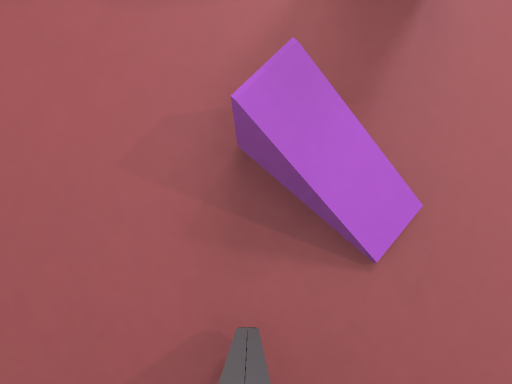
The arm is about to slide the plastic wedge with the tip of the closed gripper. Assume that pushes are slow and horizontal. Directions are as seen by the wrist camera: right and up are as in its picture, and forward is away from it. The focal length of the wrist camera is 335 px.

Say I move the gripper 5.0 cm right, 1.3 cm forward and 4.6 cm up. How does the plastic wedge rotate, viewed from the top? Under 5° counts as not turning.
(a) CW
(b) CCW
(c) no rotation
b
